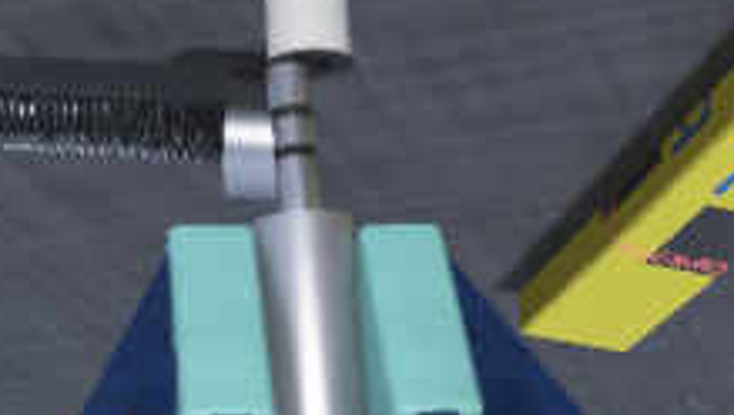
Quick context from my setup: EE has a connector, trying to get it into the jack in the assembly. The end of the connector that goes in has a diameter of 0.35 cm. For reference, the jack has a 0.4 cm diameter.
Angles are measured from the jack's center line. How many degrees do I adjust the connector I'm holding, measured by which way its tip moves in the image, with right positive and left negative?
2°

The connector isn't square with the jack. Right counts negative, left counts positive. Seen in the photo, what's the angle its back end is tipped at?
-2°

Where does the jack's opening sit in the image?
(309, 64)

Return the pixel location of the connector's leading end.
(286, 63)

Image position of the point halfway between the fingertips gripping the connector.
(300, 259)

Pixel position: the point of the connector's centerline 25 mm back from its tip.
(310, 353)

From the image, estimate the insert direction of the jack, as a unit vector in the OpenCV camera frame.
[0.00, -0.96, 0.28]

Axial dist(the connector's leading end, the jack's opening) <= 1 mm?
Yes

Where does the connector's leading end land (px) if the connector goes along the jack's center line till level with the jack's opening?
(286, 61)

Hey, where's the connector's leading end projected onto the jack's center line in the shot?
(309, 66)
